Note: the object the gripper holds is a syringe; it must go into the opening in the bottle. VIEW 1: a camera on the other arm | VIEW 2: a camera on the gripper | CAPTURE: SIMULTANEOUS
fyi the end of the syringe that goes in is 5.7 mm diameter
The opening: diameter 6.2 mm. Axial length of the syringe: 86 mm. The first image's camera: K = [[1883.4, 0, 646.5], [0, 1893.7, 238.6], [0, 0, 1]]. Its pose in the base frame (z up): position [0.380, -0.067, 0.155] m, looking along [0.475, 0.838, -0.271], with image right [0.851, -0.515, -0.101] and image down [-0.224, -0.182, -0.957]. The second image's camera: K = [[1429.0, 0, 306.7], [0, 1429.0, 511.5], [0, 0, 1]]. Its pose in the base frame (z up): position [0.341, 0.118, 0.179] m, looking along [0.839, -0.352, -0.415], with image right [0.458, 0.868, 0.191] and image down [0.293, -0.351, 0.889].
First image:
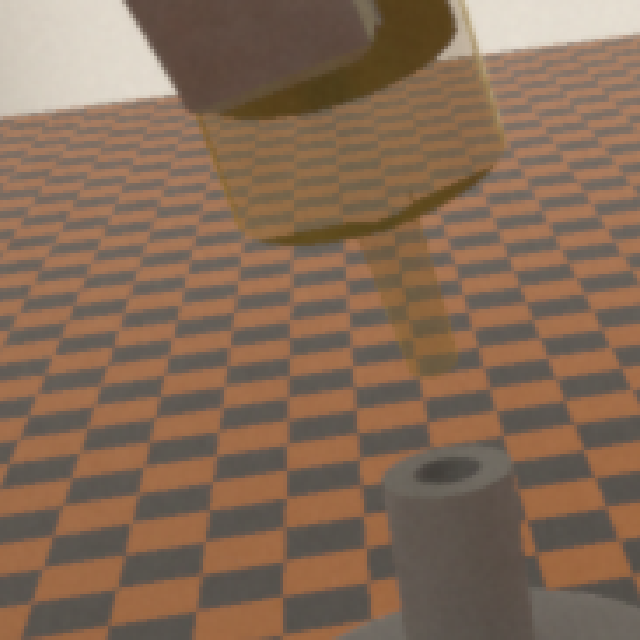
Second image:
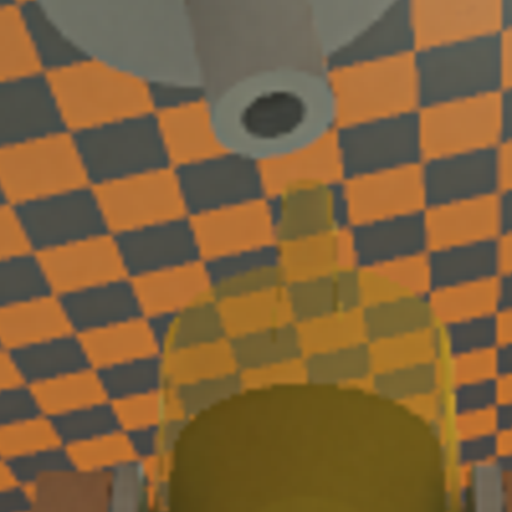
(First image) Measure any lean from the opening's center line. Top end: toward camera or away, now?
toward

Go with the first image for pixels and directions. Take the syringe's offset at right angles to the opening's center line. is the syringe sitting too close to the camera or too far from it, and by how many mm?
too far from the camera, 1.3 mm

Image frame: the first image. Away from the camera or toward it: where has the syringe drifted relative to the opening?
Away from it

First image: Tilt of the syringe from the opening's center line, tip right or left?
right

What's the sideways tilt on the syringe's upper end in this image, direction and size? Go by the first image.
Left, 9°

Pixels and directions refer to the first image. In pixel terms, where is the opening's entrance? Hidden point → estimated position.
(447, 470)

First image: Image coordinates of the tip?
(434, 364)

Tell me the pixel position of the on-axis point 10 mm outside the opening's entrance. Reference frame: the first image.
(432, 366)

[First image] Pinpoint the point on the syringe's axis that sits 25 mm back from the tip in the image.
(350, 114)

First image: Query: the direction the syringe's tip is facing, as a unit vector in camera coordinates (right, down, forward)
[0.23, 0.86, 0.45]

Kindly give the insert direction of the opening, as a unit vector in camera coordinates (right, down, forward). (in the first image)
[0.10, 0.96, 0.27]

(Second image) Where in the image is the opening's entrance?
(273, 115)

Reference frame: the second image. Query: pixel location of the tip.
(307, 196)

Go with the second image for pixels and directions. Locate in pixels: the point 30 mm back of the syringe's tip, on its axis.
(307, 467)

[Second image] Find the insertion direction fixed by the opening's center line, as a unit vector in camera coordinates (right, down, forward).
[-0.19, -0.89, 0.42]

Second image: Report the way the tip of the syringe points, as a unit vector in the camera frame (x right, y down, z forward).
[0.00, -0.84, 0.55]

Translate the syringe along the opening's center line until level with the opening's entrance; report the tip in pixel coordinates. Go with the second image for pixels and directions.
(287, 113)

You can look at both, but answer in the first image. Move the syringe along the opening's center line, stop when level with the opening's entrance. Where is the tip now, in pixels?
(448, 465)
